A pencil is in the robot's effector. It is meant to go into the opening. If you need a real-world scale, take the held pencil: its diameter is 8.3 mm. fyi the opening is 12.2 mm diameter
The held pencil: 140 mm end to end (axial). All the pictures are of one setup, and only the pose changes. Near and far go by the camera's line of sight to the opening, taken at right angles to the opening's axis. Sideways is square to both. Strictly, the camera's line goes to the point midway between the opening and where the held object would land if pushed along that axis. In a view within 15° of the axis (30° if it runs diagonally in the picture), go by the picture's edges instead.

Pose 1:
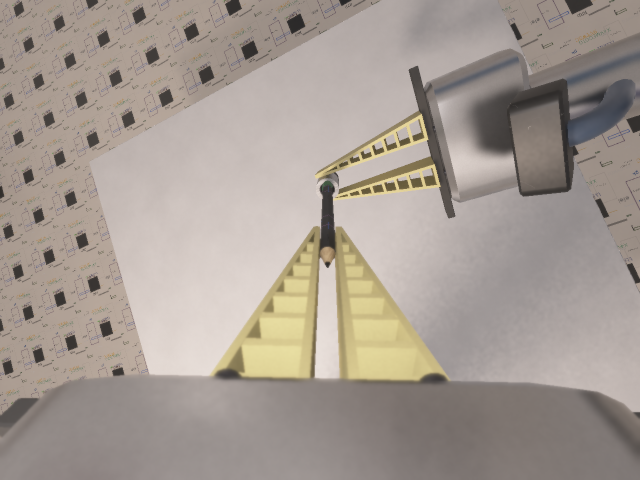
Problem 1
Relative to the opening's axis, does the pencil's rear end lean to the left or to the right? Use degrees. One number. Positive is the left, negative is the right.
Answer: -1.9
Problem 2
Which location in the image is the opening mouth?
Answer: (327, 189)
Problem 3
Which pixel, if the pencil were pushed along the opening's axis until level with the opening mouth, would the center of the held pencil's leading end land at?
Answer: (327, 183)

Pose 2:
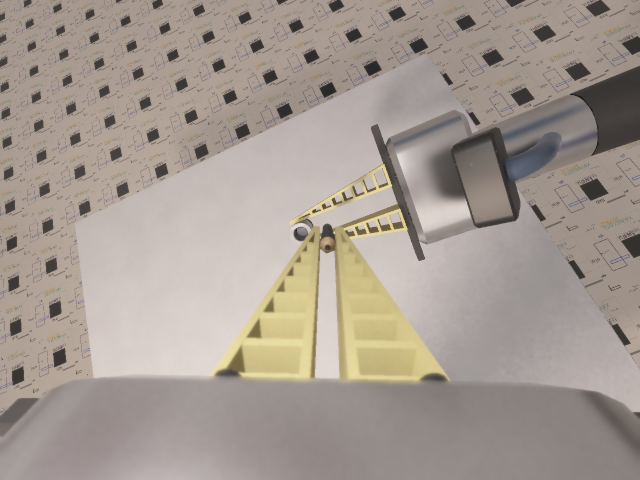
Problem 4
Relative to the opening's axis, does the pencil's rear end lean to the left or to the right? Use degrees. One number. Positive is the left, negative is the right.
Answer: 0.2
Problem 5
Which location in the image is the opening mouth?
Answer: (300, 234)
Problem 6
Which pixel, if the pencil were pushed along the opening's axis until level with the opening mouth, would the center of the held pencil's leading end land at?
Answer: (327, 227)

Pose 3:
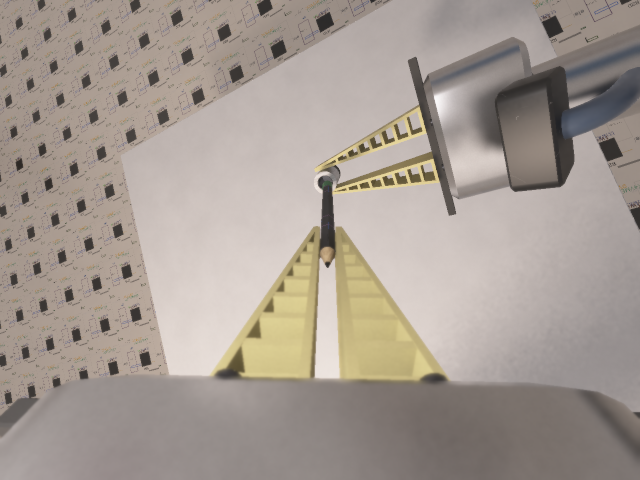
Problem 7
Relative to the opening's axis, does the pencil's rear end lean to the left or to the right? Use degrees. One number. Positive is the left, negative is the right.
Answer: -6.6
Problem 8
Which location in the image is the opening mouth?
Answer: (325, 183)
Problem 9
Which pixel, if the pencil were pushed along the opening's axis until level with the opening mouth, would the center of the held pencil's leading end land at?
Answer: (328, 183)

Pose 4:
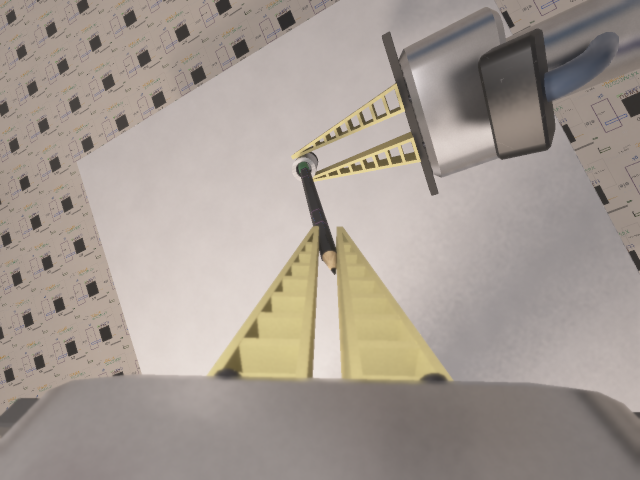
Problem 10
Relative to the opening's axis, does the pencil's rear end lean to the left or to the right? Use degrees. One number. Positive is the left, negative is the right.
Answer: -11.0
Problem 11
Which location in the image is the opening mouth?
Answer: (303, 169)
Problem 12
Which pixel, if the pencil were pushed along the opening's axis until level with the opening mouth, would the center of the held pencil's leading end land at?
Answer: (303, 165)

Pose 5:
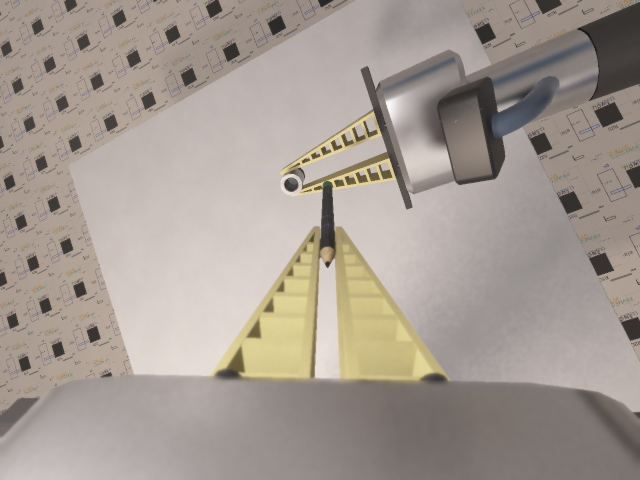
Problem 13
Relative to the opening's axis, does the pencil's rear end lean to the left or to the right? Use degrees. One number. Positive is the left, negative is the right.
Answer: 0.0
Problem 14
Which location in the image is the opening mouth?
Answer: (291, 184)
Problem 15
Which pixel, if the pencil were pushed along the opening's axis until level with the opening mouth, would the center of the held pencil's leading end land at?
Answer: (327, 180)

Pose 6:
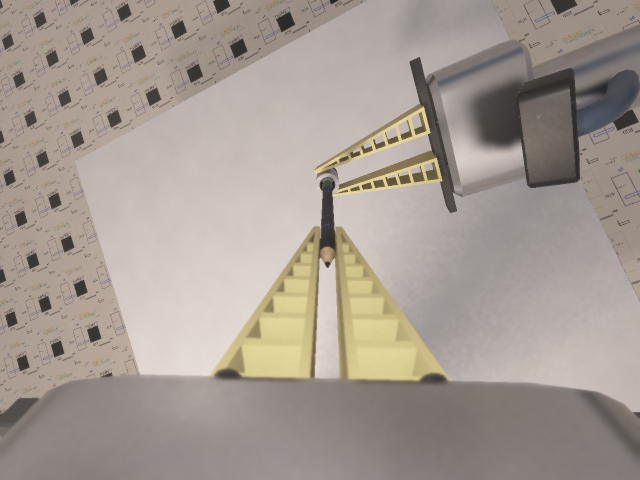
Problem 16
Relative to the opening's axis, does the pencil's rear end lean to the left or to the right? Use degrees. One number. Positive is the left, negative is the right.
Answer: 0.0
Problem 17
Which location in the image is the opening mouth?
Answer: (327, 185)
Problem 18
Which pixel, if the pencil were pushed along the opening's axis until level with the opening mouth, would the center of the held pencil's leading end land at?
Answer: (327, 185)

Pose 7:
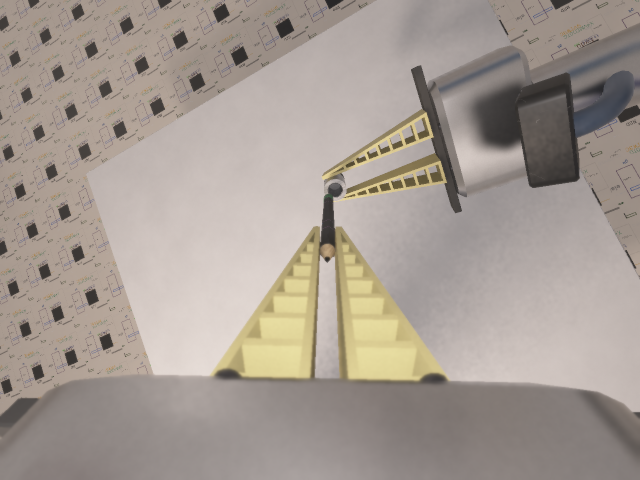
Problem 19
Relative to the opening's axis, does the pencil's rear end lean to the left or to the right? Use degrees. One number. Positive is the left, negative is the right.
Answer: 0.1
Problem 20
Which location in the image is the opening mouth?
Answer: (335, 190)
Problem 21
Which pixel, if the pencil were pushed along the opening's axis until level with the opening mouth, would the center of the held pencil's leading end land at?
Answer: (328, 195)

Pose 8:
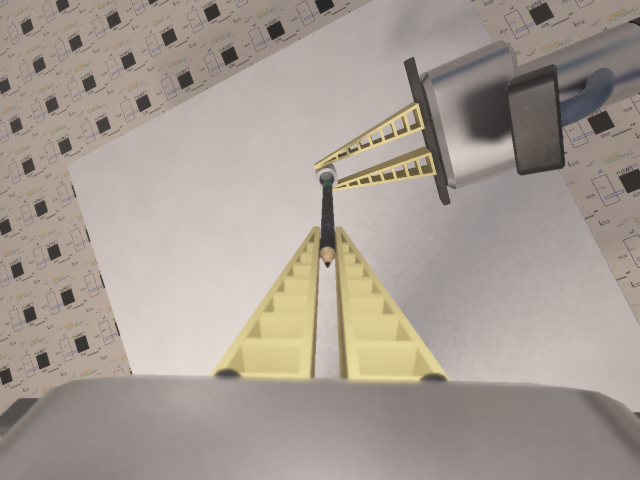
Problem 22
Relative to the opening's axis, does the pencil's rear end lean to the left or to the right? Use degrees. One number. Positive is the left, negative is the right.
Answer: 2.0
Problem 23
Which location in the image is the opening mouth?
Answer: (326, 179)
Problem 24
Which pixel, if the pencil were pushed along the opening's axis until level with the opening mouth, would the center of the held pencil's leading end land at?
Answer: (326, 182)
